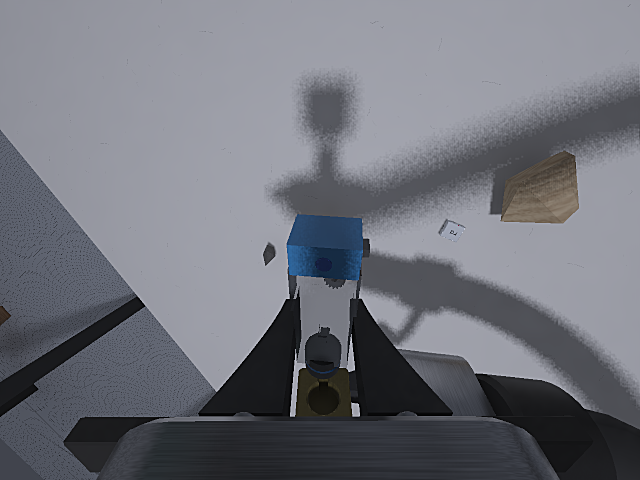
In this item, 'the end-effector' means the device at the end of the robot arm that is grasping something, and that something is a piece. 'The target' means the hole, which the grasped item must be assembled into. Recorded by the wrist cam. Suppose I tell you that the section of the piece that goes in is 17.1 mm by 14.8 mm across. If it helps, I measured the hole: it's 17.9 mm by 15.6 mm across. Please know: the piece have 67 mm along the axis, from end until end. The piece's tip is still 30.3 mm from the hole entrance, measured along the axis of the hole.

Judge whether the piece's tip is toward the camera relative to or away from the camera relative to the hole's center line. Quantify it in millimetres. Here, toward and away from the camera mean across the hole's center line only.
2.4 mm toward
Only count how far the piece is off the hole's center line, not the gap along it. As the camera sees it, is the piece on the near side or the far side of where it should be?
the near side
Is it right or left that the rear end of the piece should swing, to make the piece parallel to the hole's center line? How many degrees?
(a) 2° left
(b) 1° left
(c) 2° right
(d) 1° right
a
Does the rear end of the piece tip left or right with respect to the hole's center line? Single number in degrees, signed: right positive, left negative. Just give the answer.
2
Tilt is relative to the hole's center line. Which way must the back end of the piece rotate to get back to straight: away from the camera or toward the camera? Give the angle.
Away from the camera, 4°
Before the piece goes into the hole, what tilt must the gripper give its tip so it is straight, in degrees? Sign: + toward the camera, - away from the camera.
+4°
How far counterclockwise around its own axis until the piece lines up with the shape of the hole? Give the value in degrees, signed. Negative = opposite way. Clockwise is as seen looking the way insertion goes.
6
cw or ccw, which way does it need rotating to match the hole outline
ccw
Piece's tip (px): (322, 362)
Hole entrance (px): (323, 396)
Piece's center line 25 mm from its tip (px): (323, 325)
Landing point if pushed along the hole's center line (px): (323, 401)
